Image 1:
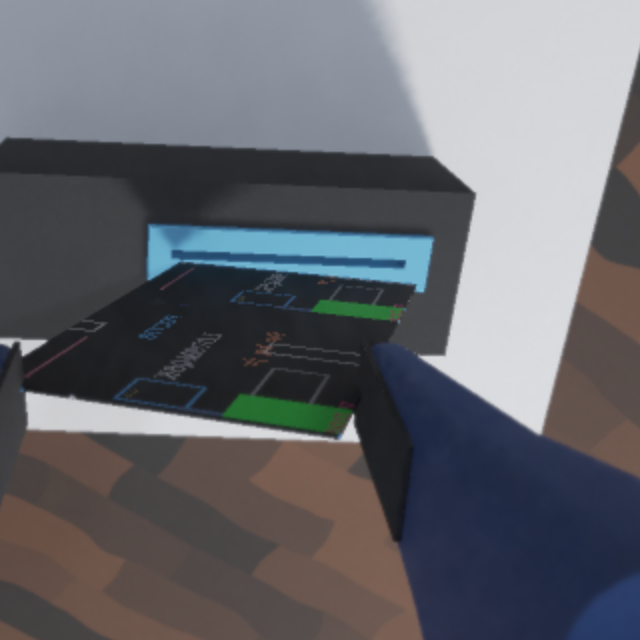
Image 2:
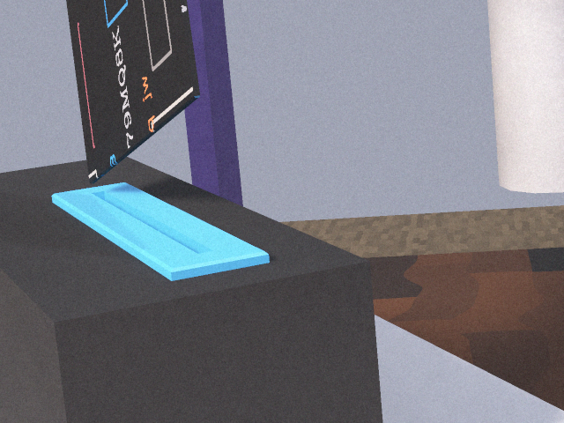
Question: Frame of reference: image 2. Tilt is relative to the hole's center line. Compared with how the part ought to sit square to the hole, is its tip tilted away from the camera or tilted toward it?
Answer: Toward it

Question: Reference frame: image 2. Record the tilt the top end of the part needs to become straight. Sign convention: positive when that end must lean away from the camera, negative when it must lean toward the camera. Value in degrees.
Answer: -20°

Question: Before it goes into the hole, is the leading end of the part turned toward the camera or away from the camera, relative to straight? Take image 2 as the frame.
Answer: toward
